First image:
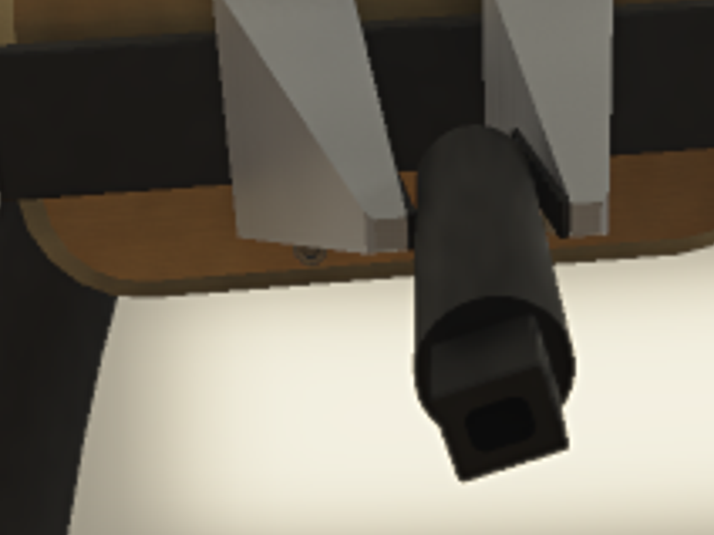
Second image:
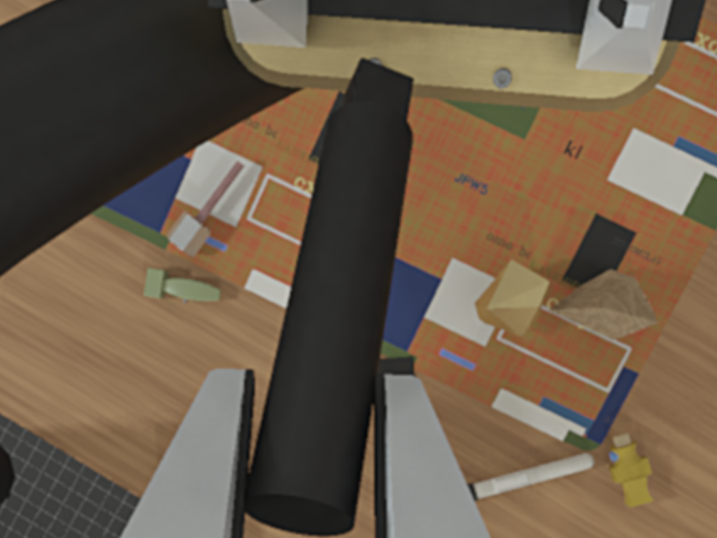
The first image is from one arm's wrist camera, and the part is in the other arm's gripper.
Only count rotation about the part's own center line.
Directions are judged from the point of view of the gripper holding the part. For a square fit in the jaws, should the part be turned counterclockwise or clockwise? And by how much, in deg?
17° counterclockwise
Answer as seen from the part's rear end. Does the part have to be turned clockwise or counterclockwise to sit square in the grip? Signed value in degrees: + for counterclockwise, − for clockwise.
17
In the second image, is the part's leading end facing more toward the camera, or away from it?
away
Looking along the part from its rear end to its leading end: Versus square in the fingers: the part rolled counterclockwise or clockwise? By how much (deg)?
17° clockwise
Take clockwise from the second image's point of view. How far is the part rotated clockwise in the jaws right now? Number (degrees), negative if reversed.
17
